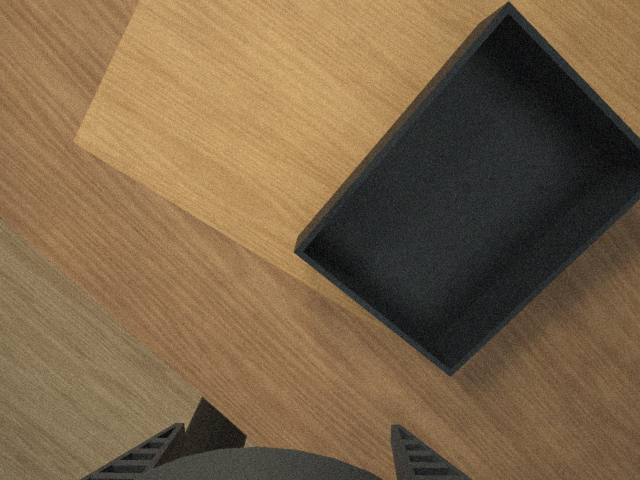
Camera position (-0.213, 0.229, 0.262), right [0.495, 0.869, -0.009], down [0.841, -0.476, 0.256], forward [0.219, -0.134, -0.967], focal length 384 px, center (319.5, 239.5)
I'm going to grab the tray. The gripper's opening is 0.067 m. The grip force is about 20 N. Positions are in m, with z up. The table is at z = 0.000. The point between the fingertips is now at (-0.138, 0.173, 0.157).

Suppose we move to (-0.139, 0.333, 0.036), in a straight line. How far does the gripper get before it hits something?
All the way

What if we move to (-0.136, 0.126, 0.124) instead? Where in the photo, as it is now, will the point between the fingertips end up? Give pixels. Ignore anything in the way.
(201, 423)

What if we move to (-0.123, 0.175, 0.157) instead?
(314, 463)
